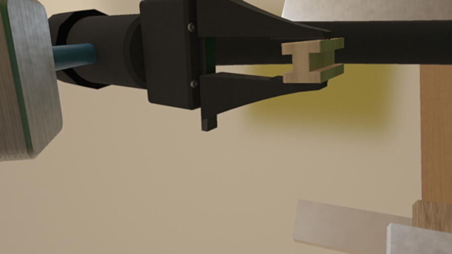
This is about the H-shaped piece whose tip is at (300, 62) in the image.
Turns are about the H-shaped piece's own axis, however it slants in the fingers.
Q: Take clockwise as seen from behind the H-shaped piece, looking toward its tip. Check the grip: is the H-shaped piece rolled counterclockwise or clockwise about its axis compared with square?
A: Clockwise

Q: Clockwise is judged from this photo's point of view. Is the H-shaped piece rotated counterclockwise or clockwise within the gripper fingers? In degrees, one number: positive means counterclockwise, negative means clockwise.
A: 5
